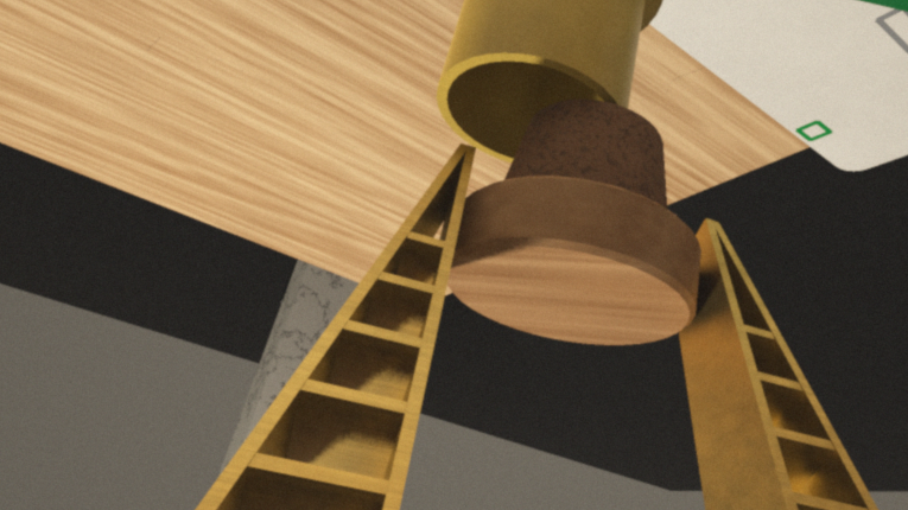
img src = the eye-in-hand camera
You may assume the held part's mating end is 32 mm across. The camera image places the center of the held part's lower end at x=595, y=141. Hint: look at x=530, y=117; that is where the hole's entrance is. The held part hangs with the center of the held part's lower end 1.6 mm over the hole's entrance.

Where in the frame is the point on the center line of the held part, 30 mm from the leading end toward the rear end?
x=570, y=281
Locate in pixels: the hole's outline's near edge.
x=537, y=64
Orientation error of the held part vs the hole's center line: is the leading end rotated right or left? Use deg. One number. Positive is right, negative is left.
0
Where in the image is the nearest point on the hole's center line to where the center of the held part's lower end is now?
x=528, y=124
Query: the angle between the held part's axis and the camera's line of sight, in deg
56°
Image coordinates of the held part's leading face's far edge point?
x=585, y=175
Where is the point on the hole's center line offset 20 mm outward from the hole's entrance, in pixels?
x=509, y=206
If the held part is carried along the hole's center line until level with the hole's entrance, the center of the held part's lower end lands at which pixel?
x=596, y=135
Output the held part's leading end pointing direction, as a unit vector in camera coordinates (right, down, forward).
[0.16, -0.88, 0.45]
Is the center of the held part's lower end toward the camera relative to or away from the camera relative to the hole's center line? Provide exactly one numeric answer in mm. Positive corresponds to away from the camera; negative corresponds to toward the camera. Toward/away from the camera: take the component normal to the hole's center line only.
1.2
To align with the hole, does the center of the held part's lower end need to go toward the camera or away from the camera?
toward
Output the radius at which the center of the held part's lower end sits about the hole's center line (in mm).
13.4 mm
